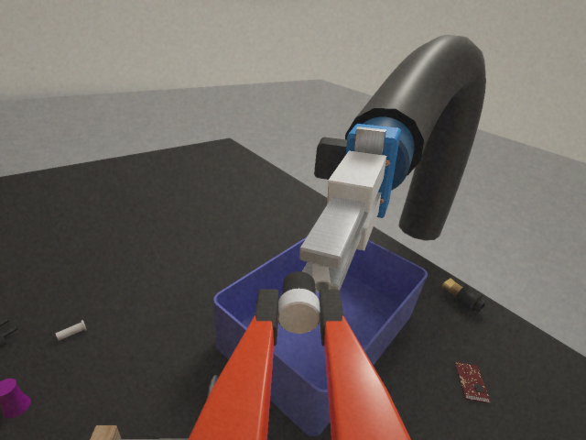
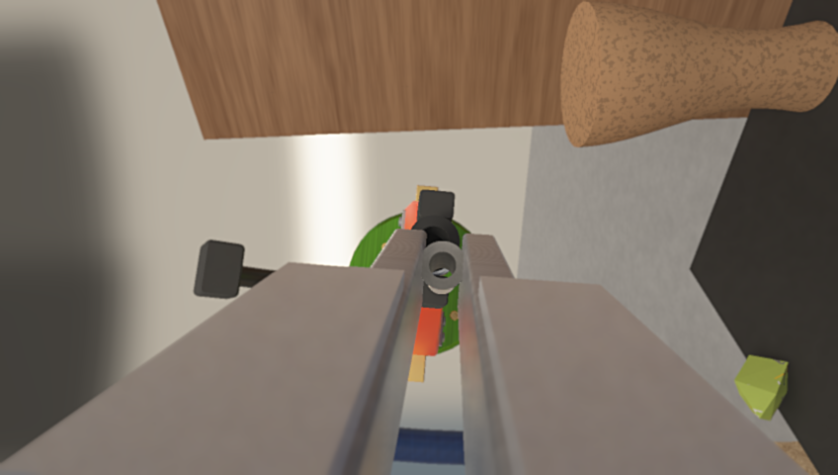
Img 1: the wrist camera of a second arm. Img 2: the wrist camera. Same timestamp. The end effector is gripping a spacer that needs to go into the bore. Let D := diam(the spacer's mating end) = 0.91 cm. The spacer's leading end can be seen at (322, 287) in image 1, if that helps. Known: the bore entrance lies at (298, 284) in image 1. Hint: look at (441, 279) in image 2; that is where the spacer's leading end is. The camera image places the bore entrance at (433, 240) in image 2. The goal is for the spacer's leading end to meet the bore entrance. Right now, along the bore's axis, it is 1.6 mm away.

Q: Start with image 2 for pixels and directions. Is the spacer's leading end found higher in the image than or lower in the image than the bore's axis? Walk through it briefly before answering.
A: Leading end at (441, 279), bore at (433, 240)
Gap along the axis ≈ 1.6 mm
Pushed straight in, it lands at (441, 279)
Its miss has a component of 39.1 px toward the bottom of the picture
Scale that way ≈ 3.19 px/mm
Offset = 39.1 / 3.19 = 12.3 mm
Answer: lower
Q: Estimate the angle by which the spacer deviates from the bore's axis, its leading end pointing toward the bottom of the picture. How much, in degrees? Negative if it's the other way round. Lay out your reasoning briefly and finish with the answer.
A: Leading end at (441, 279)
20 mm back along its center line: (442, 269)
If it were straight, that would be at (447, 271)
The difference has a component of 1.6 px toward the top of the picture
At about 3.74 px/mm, that's 1.6 / 3.74 = 0.4 mm
Its rear end leans asin(0.4 / 20) = 1° that way, so its leading end points toward the bottom of the picture
Answer: 1
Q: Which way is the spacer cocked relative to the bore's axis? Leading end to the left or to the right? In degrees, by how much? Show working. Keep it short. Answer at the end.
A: Leading end at (441, 279)
20 mm back along its center line: (442, 269)
If it were straight, that would be at (447, 271)
The difference has a component of 5.5 px to the left
At about 3.74 px/mm, that's 5.5 / 3.74 = 1.5 mm
Its rear end leans asin(1.5 / 20) = 4° that way, so its leading end points to the right
Answer: right, 4°
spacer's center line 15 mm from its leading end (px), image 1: (320, 267)
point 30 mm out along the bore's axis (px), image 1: (298, 251)
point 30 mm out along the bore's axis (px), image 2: (442, 218)
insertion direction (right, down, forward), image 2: [-0.04, 0.19, 0.98]
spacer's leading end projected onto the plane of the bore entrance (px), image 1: (322, 289)
